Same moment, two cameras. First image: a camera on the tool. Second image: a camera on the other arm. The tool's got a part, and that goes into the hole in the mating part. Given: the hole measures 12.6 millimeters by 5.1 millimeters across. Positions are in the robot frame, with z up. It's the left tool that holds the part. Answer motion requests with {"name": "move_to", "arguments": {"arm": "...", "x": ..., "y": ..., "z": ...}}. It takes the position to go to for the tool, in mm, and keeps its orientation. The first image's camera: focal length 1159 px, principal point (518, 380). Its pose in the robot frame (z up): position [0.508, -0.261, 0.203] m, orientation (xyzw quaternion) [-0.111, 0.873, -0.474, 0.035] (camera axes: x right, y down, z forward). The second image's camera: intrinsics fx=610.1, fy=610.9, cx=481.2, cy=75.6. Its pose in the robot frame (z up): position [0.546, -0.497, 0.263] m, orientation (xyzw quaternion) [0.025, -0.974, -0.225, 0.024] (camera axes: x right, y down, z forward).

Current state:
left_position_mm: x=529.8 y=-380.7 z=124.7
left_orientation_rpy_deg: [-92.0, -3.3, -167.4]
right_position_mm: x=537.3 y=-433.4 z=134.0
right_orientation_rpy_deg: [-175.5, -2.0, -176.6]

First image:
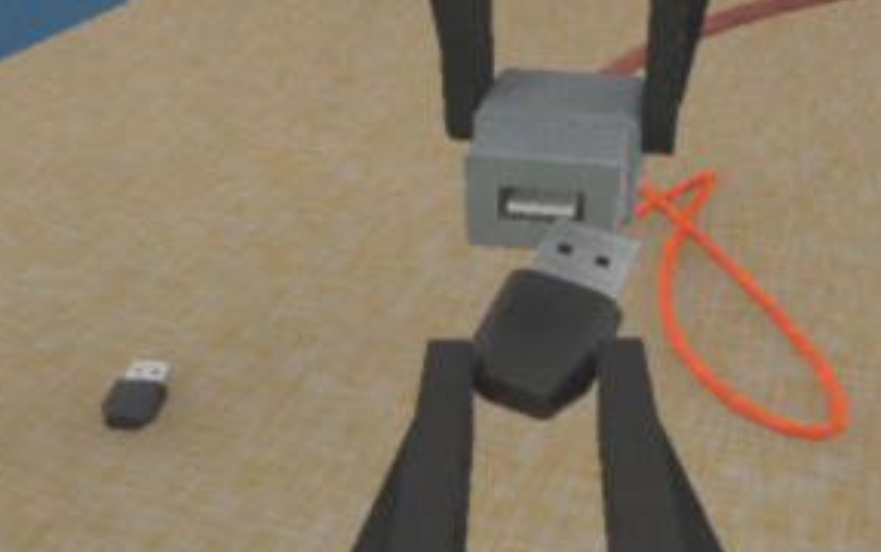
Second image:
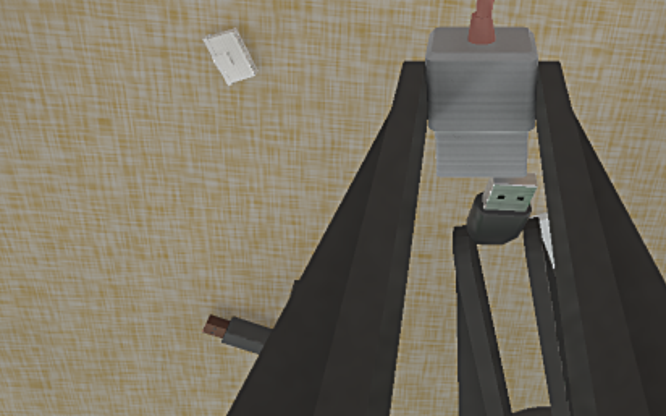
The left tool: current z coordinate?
124.7
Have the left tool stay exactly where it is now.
{"name": "move_to", "arguments": {"arm": "left", "x": 529.8, "y": -380.7, "z": 124.7}}
